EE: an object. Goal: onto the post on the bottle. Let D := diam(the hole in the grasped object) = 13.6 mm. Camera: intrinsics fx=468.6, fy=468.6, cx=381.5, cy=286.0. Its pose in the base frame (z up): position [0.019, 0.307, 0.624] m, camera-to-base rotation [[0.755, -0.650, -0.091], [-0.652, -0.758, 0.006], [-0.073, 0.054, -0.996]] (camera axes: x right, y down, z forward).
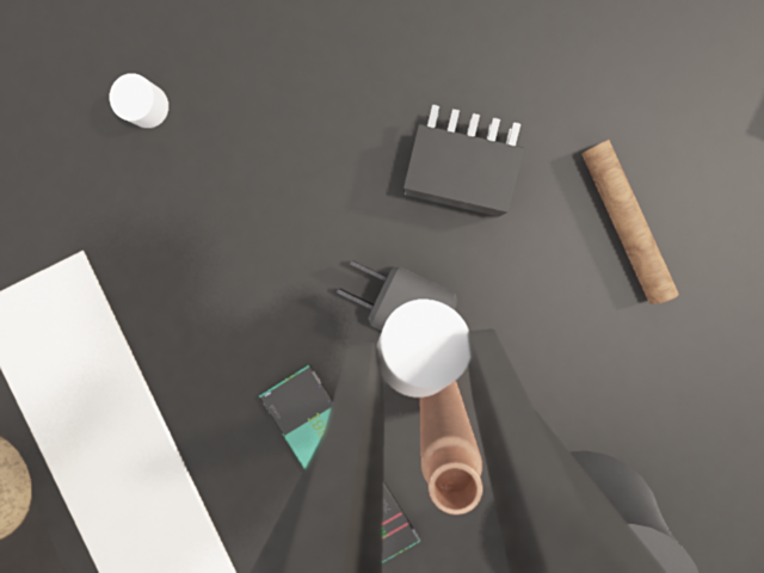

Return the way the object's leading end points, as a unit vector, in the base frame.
[-0.41, -0.19, -0.89]
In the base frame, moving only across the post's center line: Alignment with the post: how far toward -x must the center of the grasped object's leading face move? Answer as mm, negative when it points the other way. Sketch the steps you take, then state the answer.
Move to the right ≈ 5.2 mm, along [0.83, -0.55, 0.00]
Move away from the viewer ≈ 34.9 mm, along [-0.55, -0.83, 0.00]
x: 5.2 × 0.83 + 34.9 × -0.55 = -14.9 mm
So: 14.9
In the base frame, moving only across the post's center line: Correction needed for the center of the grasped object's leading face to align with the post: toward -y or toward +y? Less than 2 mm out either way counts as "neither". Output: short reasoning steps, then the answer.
Move to the right ≈ 5.2 mm, along [0.83, -0.55, 0.00]
Move away from the viewer ≈ 34.9 mm, along [-0.55, -0.83, 0.00]
y: 5.2 × -0.55 + 34.9 × -0.83 = -31.8 mm
So: -y
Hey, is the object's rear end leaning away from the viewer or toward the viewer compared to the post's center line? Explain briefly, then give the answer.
Leading end at (416, 355)
10 mm back along its center line: (425, 344)
If it were straight, that would be at (416, 365)
The difference has a component of 18.7 px toward the viewer
At about 4.83 px/mm, that's 18.7 / 4.83 = 3.9 mm
Its rear end leans asin(3.9 / 10) = 23° that way, so its leading end points away from the viewer
So: toward
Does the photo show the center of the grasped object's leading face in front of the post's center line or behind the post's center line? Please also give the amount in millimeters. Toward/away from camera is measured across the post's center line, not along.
in front, 34.9 mm
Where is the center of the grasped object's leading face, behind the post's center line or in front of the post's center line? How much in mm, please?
in front, 34.9 mm
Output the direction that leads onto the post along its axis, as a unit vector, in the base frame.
[0.00, 0.00, -1.00]
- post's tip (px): (455, 489)
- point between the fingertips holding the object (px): (423, 357)
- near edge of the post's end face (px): (452, 463)
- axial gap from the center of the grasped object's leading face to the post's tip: 6.8 mm
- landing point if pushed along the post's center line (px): (416, 350)
